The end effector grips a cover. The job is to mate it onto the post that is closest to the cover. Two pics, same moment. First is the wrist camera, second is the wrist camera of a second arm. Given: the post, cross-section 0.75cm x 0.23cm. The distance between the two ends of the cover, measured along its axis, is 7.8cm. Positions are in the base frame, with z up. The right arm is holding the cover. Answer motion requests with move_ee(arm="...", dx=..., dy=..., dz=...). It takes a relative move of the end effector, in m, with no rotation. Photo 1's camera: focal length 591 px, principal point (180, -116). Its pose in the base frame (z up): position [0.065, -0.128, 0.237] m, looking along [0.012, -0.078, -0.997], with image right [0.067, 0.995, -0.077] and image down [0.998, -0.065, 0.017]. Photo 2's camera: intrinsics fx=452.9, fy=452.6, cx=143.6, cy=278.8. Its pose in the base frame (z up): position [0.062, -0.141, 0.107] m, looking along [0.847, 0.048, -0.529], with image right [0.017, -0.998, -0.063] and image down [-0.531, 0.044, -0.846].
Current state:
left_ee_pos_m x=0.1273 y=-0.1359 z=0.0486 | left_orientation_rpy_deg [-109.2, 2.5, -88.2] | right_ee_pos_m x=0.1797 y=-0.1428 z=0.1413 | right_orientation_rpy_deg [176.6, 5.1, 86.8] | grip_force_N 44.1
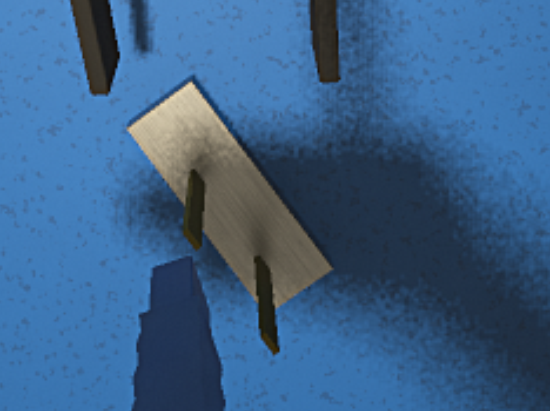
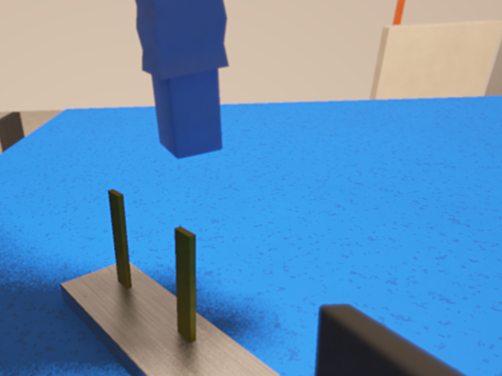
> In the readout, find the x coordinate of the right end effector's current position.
0.1797 m
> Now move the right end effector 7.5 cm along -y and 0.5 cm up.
move_ee(arm="right", dx=0.0000, dy=-0.0750, dz=0.0050)
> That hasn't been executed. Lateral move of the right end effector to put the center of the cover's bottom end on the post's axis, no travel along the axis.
move_ee(arm="right", dx=0.0015, dy=0.0015, dz=0.0000)
